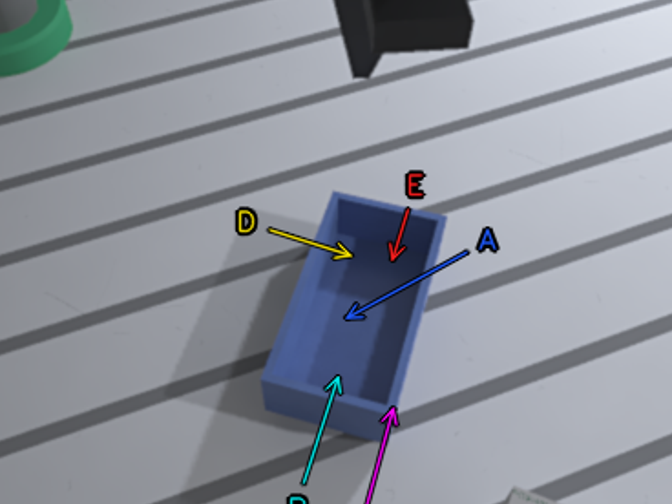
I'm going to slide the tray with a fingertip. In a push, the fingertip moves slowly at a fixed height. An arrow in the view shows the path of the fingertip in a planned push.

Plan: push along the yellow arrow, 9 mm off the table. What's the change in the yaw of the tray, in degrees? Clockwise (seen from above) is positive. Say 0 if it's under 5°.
20
